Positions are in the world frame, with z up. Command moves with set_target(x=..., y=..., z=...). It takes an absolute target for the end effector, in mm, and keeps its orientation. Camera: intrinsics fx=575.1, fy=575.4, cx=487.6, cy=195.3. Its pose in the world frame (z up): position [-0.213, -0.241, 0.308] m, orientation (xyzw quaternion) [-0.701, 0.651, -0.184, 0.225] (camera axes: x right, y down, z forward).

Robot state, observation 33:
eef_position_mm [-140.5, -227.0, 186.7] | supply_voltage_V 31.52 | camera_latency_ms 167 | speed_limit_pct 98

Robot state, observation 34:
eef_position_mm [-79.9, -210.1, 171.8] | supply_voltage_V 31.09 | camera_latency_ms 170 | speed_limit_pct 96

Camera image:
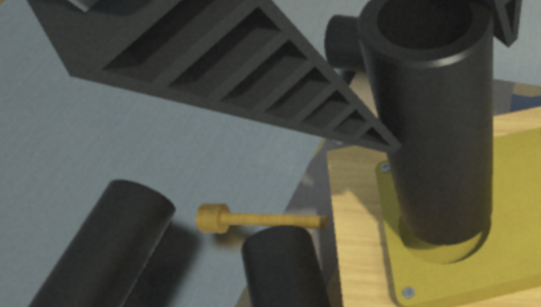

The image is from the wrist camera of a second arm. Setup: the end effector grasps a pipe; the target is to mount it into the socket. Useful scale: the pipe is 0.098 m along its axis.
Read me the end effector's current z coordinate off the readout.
171.8

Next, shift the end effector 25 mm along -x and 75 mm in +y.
set_target(x=-104.9, y=-135.1, z=171.8)

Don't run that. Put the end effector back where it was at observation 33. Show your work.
Now at [-79.9, -210.1, 171.8]
Move by [-60.6, -16.9, 14.9]
x: -79.9 - 60.6 = -140.5
y: -210.1 - 16.9 = -227.0
z: 171.8 + 14.9 = 186.7
So: set_target(x=-140.5, y=-227.0, z=186.7)

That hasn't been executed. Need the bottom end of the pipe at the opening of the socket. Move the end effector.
set_target(x=-76.1, y=-206.7, z=151.2)
